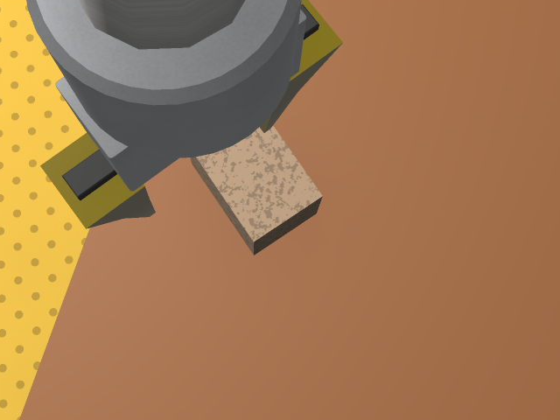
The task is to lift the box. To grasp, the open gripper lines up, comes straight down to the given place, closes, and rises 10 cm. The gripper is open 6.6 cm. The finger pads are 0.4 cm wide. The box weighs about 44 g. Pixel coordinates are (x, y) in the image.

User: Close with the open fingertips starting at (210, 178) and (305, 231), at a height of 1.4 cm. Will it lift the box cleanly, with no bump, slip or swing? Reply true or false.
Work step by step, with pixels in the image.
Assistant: Way in: a finger hits the box at (205, 165).
Answer: false
